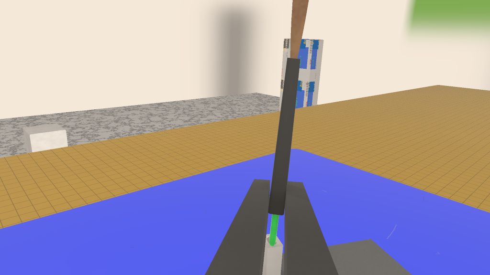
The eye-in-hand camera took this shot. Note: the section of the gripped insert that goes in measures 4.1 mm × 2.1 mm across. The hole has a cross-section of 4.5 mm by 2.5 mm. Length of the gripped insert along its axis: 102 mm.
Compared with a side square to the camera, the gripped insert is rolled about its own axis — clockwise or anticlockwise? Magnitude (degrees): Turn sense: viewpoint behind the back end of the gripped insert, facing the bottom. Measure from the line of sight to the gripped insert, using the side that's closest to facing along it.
Unclear from this view: probably between 24.0 degrees clockwise and 9.0 degrees anticlockwise. A closer look or another angle would help.
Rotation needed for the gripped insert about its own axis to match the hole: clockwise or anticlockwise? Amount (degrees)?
Unclear from this view: somewhere between 19.0 degrees anticlockwise and 53.0 degrees anticlockwise. I'd look again from closer, or from another side.
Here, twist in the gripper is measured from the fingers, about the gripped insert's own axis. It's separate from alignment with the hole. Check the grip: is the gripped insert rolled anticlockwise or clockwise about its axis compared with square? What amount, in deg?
Hard to tell from this view: probably between 18.0 degrees clockwise and 15.0 degrees anticlockwise. I'd look again from closer, or from another side.
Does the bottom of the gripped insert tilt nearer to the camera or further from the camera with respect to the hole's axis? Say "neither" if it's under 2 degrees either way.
neither
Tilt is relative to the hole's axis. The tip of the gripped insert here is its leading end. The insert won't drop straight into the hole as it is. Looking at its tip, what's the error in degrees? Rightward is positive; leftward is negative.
-2.1°
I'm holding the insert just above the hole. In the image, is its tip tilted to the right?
No
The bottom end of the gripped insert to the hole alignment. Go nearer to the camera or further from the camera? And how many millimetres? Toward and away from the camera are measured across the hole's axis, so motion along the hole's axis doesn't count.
further, 3.2 mm
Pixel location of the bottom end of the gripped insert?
[272, 243]
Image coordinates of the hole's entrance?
[271, 240]
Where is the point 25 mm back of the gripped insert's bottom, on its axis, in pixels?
[280, 170]
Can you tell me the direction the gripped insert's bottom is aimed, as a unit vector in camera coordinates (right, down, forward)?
[-0.08, 0.96, 0.27]
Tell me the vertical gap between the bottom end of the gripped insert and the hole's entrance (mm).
1.1 mm
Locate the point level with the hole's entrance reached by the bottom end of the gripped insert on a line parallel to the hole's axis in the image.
[271, 246]
